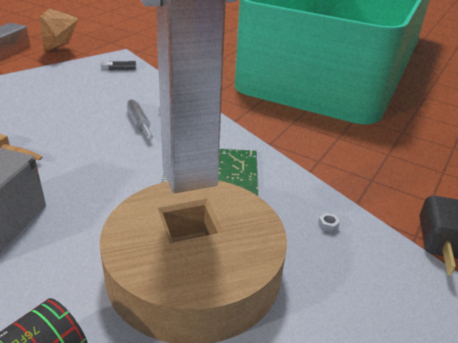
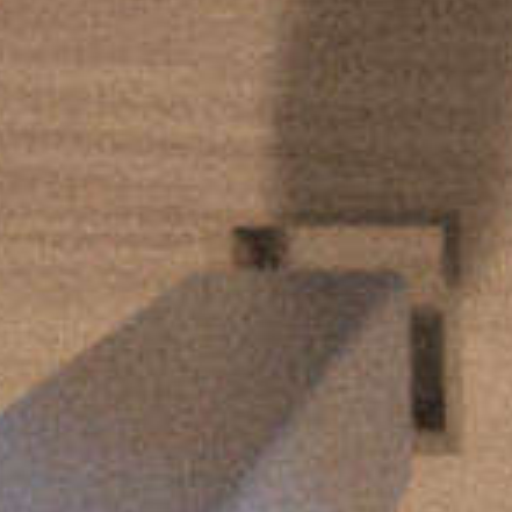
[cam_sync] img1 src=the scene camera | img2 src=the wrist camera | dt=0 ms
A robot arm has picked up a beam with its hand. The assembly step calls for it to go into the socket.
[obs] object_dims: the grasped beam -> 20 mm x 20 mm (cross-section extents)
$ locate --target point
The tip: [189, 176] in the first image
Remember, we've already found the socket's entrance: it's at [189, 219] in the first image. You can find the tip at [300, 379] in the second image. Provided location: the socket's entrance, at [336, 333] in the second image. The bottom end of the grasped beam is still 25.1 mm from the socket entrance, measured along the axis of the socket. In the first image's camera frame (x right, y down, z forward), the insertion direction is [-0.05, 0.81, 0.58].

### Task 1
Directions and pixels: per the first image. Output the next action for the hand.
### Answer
It's lined up and straight, so guide it straight in.
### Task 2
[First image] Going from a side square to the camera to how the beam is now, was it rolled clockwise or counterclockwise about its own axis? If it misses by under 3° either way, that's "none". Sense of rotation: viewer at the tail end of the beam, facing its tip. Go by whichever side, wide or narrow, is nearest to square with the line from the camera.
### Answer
Counterclockwise
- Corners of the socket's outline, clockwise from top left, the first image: [162, 209], [204, 201], [218, 230], [173, 239]
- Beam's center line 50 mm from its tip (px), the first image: [189, 68]
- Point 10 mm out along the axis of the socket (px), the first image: [189, 203]
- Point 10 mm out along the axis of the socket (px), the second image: [323, 350]
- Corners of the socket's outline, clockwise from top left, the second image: [227, 228], [439, 228], [444, 436], [235, 436]
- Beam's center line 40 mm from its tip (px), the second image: [219, 479]
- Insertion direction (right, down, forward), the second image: [0.00, -0.23, 0.97]
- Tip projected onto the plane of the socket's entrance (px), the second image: [336, 333]
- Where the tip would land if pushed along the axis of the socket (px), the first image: [189, 219]
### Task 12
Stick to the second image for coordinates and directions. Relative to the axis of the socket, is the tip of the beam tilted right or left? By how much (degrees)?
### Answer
0°
